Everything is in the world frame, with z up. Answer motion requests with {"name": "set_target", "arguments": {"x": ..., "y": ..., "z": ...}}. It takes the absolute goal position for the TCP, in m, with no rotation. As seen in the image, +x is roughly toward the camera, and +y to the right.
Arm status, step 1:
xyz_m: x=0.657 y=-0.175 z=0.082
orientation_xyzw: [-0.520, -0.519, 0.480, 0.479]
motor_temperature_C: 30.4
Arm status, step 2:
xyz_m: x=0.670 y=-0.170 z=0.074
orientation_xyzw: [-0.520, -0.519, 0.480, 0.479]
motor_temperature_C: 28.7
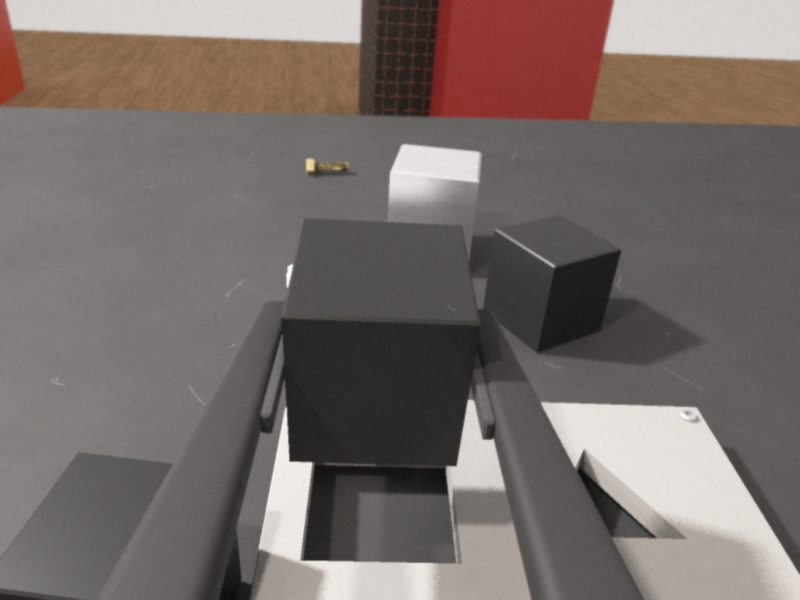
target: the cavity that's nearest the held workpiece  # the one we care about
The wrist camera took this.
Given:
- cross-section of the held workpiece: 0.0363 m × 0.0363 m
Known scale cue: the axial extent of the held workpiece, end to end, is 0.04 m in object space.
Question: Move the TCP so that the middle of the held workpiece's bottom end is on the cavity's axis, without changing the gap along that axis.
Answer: {"name": "set_target", "arguments": {"x": 0.667, "y": -0.167, "z": 0.074}}
